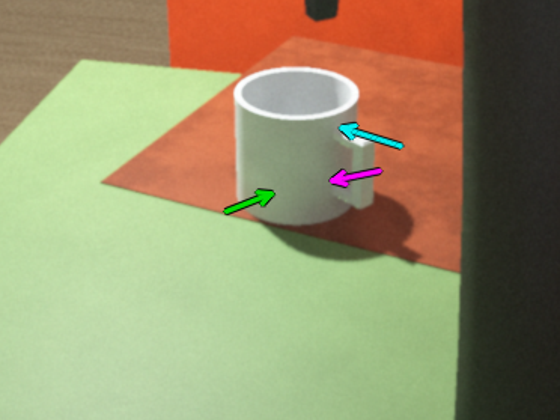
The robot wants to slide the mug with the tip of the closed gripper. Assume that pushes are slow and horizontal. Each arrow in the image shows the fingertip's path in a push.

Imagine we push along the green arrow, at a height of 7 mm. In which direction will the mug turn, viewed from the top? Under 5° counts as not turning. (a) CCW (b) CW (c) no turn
b
